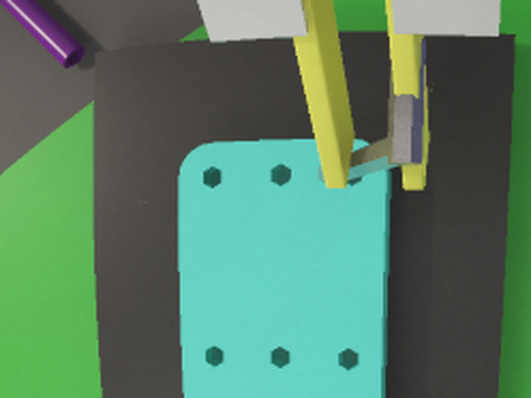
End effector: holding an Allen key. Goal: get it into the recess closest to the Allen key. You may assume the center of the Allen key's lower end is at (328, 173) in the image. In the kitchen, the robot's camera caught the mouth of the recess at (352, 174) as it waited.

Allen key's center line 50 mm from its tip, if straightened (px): (261, 156)
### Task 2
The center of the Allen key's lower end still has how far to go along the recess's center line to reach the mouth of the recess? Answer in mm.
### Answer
Unclear when looking along the axis: about 22 to 43 mm. A side view would settle it.
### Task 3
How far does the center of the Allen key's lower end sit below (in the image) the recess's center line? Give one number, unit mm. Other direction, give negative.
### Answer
+1.3
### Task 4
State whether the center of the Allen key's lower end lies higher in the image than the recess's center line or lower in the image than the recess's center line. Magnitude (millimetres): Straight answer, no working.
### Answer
lower, 1.3 mm
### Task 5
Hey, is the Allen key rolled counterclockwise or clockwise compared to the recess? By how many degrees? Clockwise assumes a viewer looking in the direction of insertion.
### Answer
0°
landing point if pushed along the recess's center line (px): (352, 179)
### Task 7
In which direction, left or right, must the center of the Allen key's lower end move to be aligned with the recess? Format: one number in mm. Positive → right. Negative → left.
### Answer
0.0
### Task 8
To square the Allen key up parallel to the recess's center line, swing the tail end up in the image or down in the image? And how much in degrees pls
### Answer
down, 1°
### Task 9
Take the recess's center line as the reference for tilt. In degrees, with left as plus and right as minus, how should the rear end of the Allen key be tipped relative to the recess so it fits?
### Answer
+25°
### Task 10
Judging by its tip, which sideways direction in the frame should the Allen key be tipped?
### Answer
Right
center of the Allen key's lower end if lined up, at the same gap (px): (328, 167)
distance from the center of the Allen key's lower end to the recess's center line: 1.3 mm
